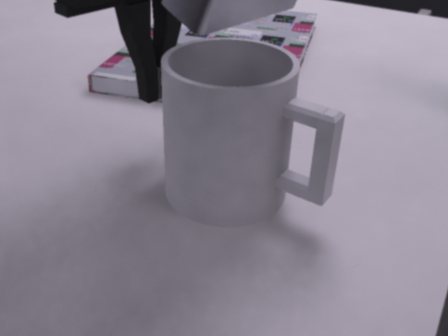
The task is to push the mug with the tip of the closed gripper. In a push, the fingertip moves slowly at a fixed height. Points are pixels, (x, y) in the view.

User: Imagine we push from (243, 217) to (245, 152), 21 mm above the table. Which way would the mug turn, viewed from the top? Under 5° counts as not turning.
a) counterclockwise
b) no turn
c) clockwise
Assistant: a
